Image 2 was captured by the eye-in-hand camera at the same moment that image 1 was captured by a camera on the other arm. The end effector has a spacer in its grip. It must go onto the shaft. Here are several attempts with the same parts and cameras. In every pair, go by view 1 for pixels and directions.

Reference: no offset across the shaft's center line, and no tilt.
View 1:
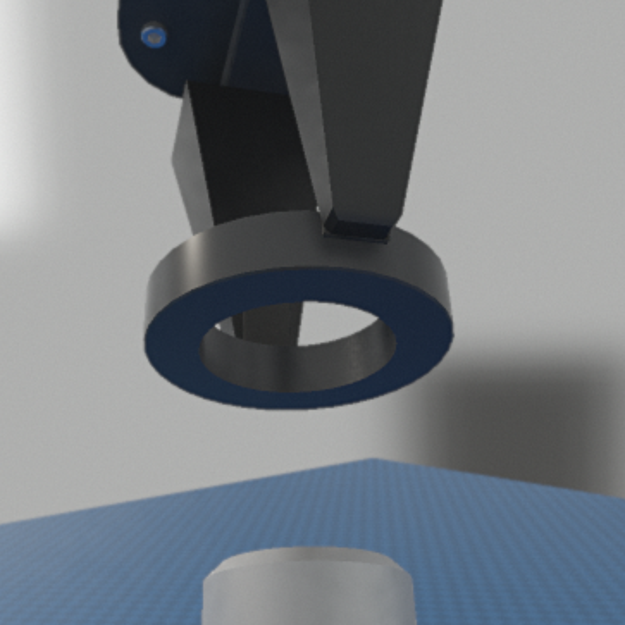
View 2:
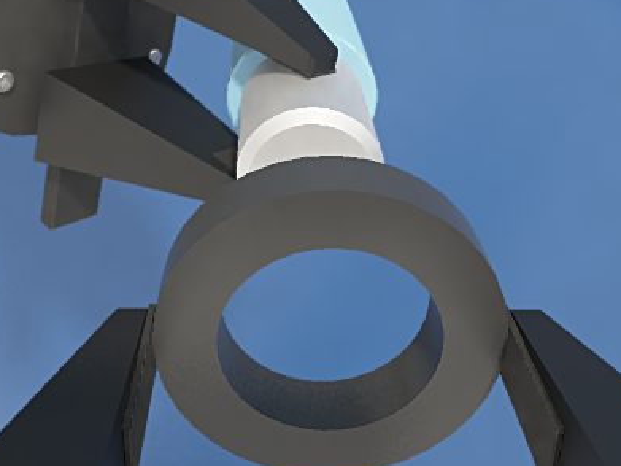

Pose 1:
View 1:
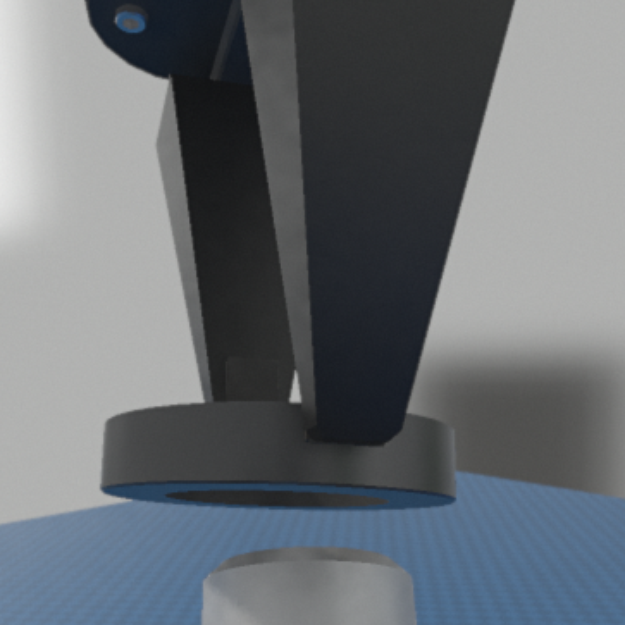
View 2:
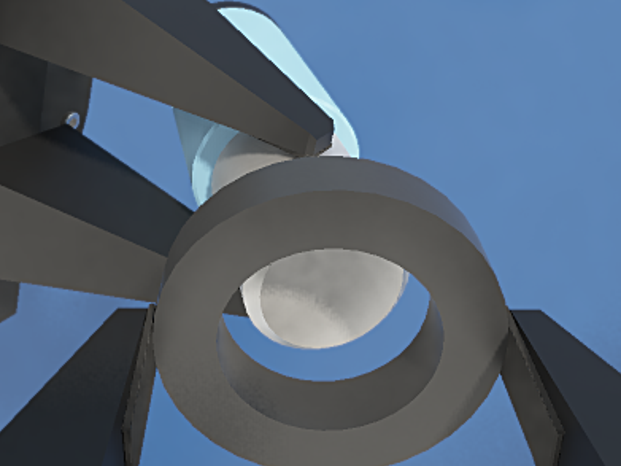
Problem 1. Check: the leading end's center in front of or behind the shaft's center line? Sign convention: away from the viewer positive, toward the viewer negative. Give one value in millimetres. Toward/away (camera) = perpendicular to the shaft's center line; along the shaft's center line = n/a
-4.6
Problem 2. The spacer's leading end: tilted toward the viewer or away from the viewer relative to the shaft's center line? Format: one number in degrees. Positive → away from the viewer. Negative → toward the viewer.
13
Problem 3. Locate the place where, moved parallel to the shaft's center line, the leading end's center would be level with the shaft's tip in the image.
[277, 558]
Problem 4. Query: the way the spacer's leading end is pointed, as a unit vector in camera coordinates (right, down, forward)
[-0.03, 0.98, -0.21]

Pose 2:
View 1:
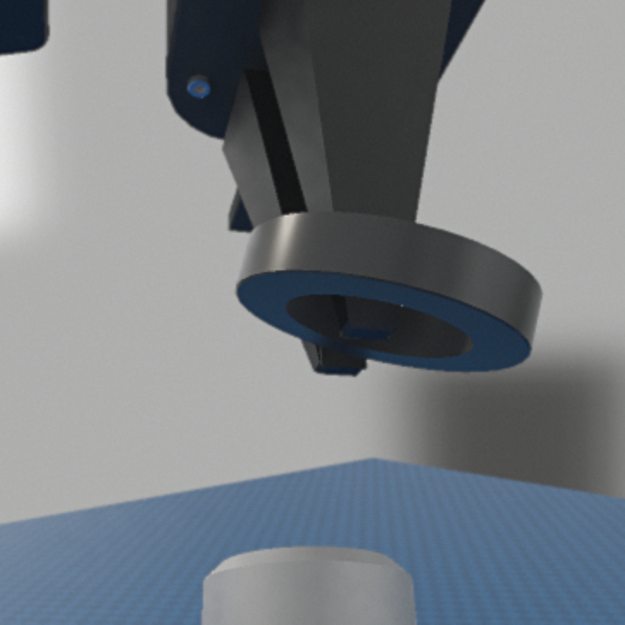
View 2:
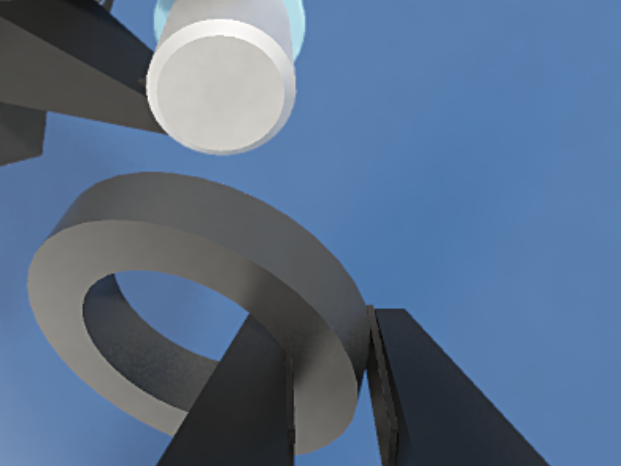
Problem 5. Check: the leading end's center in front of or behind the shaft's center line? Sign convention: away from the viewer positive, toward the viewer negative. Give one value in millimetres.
4.2
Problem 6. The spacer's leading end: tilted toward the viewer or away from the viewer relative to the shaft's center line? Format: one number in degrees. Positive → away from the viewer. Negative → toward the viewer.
13
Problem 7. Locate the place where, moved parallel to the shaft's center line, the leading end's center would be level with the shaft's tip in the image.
[398, 570]
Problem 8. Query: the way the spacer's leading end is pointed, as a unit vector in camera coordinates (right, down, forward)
[-0.25, 0.96, -0.15]

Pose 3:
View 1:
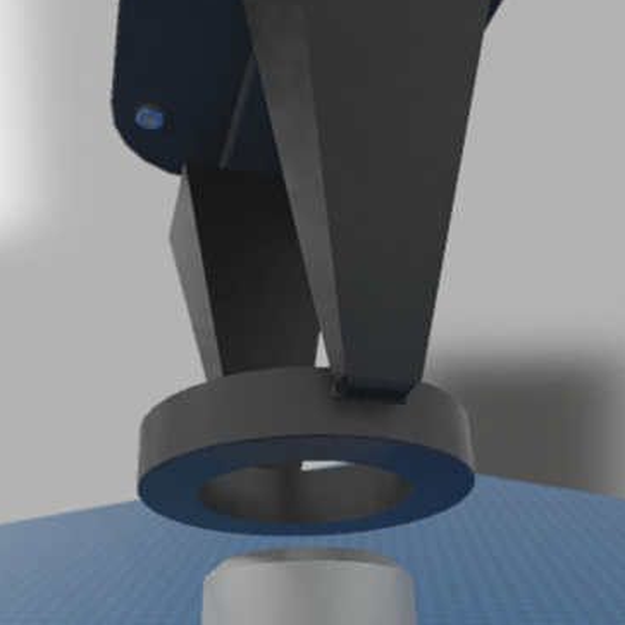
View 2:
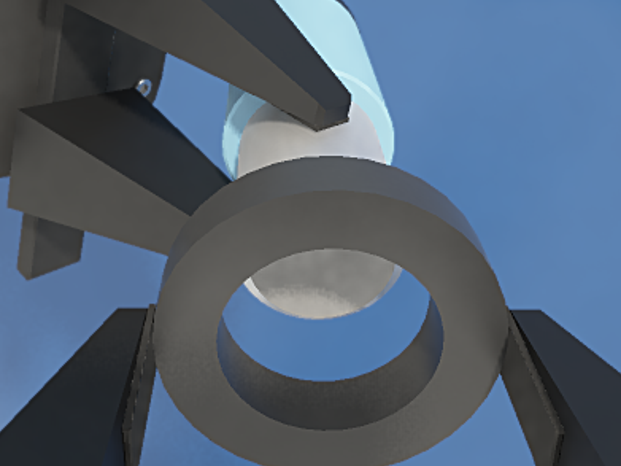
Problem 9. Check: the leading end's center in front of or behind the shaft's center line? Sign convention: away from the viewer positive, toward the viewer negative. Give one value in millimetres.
-0.2
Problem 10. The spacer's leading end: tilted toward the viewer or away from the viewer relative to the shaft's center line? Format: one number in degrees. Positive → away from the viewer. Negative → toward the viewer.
0
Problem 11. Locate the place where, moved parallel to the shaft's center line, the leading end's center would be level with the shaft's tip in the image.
[306, 566]
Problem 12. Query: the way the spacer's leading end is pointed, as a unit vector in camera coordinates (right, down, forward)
[0.00, 0.91, -0.42]
